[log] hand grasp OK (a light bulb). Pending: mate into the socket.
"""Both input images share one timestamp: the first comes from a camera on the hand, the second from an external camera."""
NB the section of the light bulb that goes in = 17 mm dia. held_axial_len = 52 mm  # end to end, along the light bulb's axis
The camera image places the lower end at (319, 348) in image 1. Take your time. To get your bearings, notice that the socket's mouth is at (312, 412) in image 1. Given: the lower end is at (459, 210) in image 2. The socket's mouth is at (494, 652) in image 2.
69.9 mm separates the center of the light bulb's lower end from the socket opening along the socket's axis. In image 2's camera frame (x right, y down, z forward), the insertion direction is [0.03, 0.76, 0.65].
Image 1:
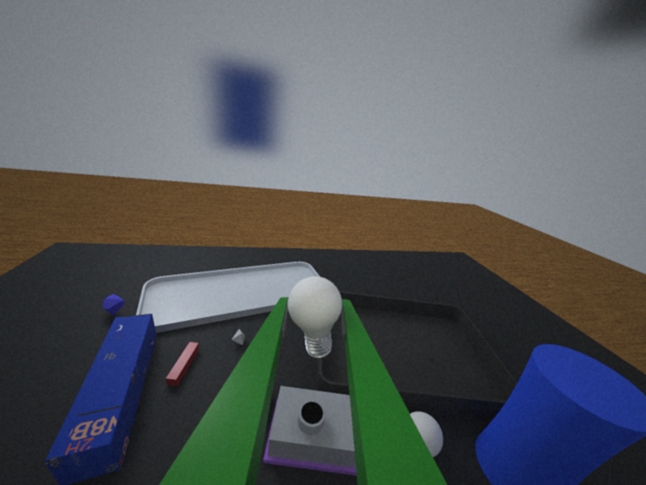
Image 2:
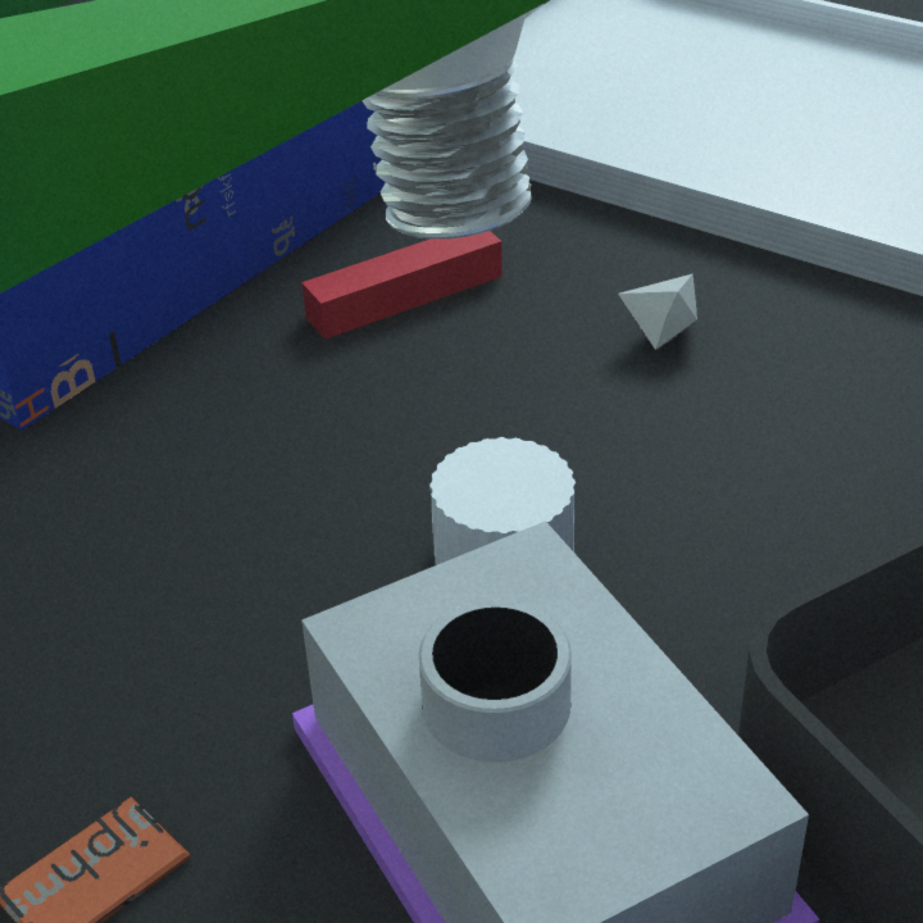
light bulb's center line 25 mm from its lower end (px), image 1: (316, 318)
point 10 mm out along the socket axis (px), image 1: (313, 404)
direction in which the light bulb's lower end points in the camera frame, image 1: [0.06, 0.89, 0.45]
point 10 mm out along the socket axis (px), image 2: (493, 601)
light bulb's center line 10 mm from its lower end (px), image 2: (445, 124)
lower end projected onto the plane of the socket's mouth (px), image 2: (475, 641)
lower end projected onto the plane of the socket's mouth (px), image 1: (308, 413)
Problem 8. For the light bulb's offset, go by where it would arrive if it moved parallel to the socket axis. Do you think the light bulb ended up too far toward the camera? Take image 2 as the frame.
No
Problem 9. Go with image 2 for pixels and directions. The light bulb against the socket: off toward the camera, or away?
away
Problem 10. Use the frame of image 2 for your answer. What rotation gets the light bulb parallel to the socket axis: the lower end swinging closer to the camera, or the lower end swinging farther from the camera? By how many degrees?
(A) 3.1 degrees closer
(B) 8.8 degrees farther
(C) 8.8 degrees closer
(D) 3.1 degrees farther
B
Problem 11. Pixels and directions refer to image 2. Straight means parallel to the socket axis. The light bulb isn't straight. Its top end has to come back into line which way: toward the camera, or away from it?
toward
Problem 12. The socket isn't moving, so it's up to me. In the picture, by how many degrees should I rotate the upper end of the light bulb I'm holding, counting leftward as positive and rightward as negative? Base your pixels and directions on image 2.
-6.3°
